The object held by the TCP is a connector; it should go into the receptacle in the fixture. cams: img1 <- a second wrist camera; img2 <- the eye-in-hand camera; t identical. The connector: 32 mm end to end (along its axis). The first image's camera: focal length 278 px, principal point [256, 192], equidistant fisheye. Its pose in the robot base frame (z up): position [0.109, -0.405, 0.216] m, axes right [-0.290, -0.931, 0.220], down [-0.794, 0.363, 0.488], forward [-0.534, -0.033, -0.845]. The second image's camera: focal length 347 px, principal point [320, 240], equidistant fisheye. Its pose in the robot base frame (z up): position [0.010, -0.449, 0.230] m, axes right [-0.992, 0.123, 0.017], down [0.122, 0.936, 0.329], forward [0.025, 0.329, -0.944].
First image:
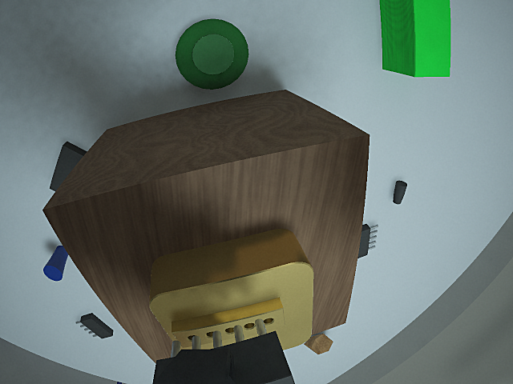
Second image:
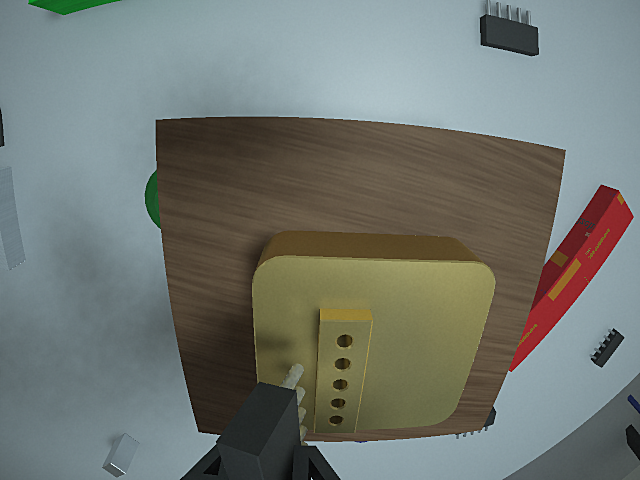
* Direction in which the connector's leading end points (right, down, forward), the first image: [-0.16, -0.20, 0.97]
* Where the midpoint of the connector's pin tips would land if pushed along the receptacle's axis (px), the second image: [301, 394]
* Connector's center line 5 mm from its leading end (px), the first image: [217, 342]
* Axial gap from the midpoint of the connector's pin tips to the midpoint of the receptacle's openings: 6.8 mm

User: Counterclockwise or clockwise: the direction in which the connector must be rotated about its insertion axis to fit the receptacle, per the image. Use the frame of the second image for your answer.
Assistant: clockwise

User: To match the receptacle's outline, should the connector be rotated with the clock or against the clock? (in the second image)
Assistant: with
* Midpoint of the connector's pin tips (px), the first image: [216, 333]

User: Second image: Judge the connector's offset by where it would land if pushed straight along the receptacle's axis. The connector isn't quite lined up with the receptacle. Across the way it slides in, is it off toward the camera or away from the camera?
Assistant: away

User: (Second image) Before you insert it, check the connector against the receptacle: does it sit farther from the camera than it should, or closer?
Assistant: Farther

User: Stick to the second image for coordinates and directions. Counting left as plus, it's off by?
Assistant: 11.3 mm

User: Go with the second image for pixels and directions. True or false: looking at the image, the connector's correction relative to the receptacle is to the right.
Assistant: True
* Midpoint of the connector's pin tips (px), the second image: [301, 410]
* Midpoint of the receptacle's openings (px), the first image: [230, 330]
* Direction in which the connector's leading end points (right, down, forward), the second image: [0.30, -0.30, 0.90]
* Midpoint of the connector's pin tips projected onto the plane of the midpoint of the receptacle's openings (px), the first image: [214, 319]

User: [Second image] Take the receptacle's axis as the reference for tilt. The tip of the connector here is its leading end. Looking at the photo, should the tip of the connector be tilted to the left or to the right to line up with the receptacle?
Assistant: To the left.
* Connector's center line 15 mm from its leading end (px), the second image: [280, 449]
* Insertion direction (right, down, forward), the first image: [-0.22, -0.49, 0.84]
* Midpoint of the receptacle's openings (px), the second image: [340, 385]
